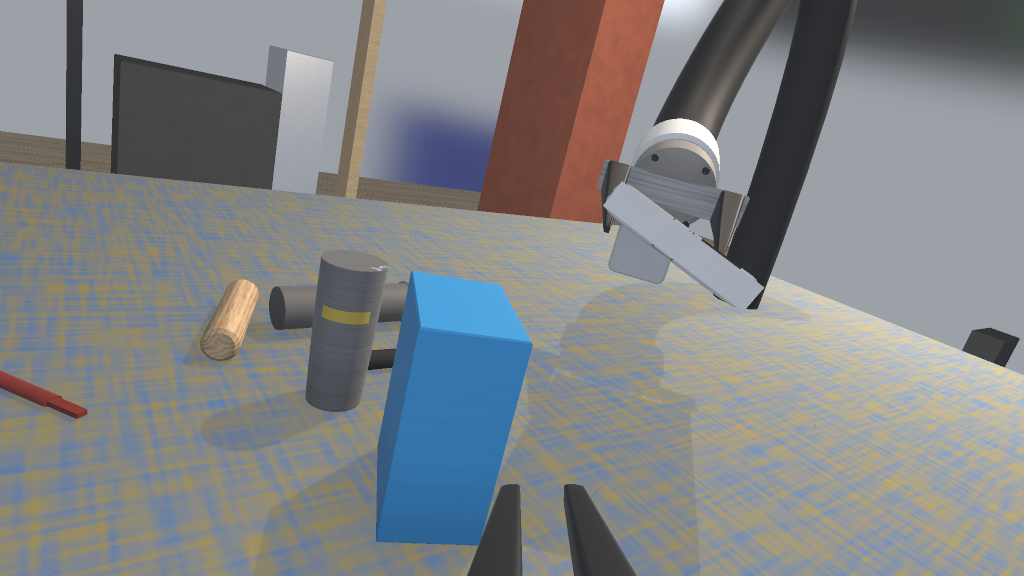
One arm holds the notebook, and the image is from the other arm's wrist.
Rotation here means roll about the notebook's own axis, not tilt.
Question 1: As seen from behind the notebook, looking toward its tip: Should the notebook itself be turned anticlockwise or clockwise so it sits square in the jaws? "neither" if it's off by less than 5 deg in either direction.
clockwise
